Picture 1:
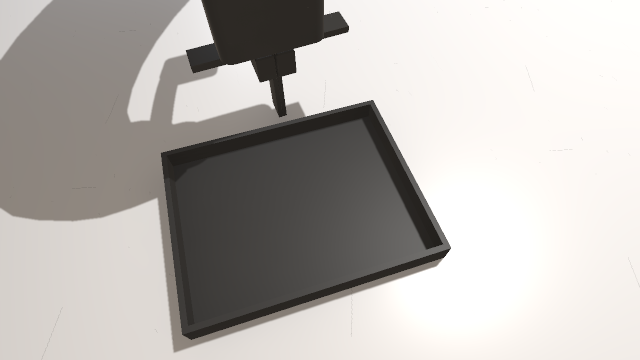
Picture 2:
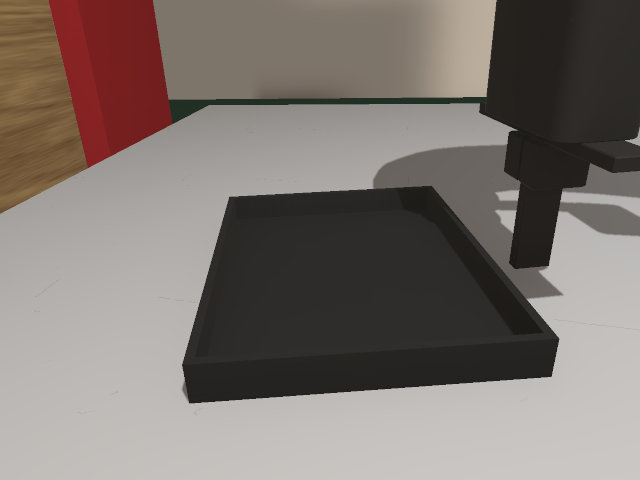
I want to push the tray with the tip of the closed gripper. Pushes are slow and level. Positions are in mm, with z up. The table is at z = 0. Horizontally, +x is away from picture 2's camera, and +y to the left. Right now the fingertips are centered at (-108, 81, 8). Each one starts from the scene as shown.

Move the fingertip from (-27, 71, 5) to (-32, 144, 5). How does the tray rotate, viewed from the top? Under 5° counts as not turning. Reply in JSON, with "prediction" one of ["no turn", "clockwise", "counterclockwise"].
{"prediction": "counterclockwise"}

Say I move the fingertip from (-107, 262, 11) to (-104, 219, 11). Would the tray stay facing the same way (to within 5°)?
Yes.

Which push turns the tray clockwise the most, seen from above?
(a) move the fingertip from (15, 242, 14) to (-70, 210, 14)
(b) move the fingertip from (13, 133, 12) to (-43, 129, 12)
(b)
